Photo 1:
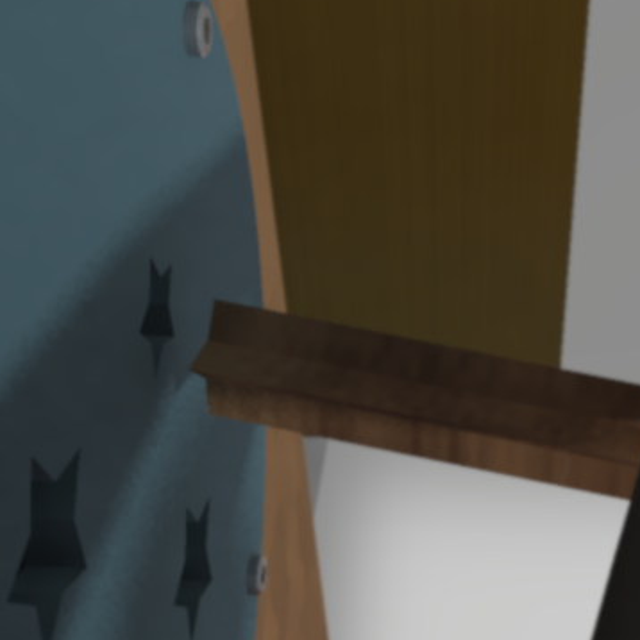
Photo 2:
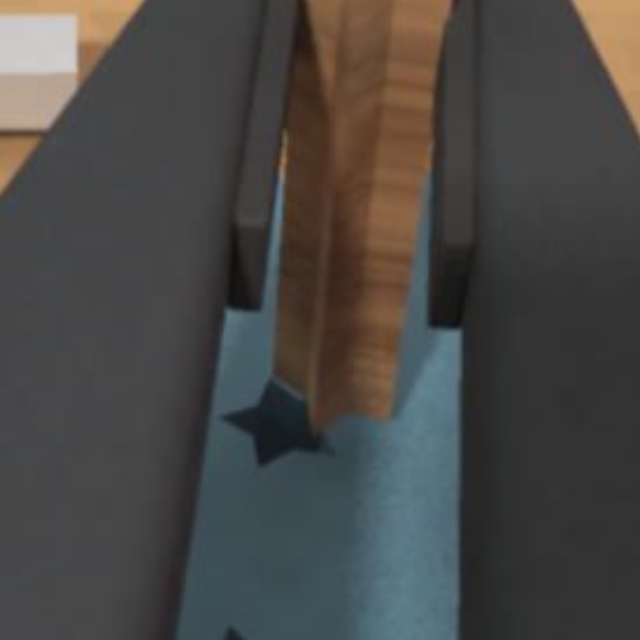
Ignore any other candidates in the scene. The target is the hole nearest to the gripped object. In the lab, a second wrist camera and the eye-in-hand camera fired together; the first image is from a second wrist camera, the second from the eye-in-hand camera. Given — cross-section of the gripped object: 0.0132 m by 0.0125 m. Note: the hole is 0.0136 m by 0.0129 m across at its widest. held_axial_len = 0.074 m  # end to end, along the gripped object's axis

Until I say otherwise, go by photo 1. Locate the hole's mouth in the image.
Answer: (158, 313)
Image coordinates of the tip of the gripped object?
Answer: (221, 352)
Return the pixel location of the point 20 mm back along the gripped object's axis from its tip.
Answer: (397, 388)
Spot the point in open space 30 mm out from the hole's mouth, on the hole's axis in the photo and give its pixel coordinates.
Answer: (448, 329)
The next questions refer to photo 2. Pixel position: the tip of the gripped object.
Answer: (338, 382)
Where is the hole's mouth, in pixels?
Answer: (285, 423)
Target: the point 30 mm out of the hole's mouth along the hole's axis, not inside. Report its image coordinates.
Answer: (308, 193)
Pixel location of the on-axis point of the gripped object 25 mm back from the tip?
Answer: (353, 239)
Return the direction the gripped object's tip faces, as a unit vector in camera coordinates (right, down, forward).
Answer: [-0.10, 0.72, 0.69]
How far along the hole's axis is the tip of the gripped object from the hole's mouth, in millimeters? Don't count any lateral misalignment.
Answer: 5.7 mm
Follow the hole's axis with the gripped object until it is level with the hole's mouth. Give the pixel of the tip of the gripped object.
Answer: (333, 422)
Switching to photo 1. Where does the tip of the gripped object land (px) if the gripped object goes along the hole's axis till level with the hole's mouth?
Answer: (166, 349)
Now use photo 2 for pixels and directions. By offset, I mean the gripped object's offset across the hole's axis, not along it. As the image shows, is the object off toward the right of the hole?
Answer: Yes
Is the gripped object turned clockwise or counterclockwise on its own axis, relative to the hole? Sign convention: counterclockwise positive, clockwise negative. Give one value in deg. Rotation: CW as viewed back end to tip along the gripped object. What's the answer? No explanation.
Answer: 0
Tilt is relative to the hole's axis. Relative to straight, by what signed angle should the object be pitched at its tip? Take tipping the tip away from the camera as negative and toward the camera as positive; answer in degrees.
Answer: +16°
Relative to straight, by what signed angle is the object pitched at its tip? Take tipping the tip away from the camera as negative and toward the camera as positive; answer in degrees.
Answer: -16°
